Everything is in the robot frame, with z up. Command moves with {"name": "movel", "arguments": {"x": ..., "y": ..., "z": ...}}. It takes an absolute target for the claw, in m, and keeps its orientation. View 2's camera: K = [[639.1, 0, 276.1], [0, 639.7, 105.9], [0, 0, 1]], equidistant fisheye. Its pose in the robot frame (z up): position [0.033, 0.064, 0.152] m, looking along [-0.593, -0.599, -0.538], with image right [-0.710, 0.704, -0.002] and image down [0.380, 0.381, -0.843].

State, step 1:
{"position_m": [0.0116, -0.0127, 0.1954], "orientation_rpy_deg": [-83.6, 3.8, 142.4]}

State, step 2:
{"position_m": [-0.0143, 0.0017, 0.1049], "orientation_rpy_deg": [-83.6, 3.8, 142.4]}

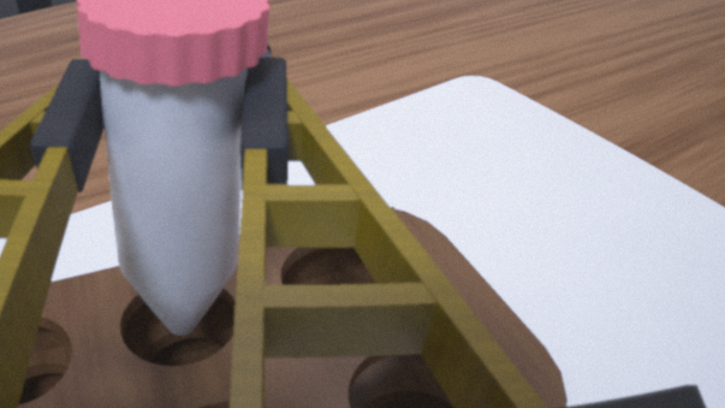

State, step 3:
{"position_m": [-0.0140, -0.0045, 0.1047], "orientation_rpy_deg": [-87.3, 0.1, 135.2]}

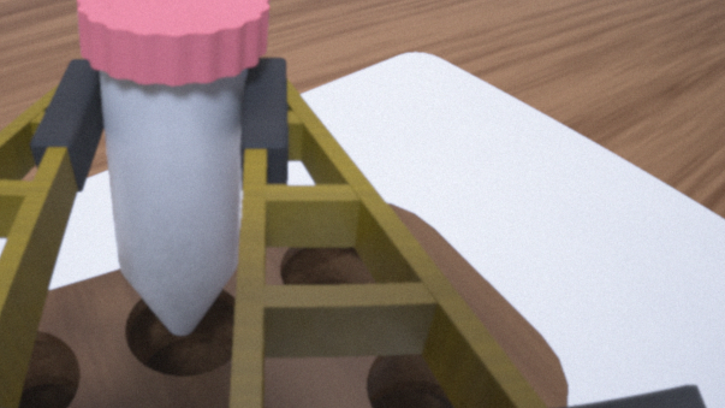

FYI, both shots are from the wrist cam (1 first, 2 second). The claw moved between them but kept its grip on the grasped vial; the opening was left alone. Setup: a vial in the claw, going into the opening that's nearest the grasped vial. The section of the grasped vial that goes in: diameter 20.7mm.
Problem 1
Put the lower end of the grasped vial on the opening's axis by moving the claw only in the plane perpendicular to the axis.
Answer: {"name": "movel", "arguments": {"x": -0.0146, "y": -0.0040, "z": 0.1047}}
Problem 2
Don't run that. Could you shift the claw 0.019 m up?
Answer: {"name": "movel", "arguments": {"x": -0.0140, "y": -0.0045, "z": 0.1237}}
